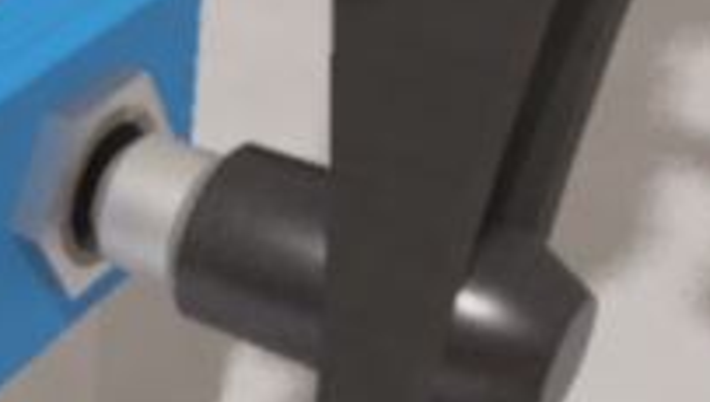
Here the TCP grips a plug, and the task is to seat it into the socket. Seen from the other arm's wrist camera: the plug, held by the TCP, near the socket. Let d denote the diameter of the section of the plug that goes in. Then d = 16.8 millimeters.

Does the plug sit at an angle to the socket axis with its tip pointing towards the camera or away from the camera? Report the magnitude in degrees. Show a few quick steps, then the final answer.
Tip at (120, 193)
50 mm back along its center line: (535, 348)
If it were straight, that would be at (535, 348)
The difference has a component of 0.1 px away from the camera
At about 2.05 px/mm, that's 0.1 / 2.05 = 0.0 mm
Its tail end leans asin(0.0 / 50) = 0° that way
Answer: 0 degrees
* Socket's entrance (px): (109, 187)
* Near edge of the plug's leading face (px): (99, 185)
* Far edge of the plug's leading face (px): (139, 200)
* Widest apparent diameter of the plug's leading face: 97 px
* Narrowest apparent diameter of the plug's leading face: 43 px
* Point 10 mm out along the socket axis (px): (180, 213)
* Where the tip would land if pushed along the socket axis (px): (102, 186)
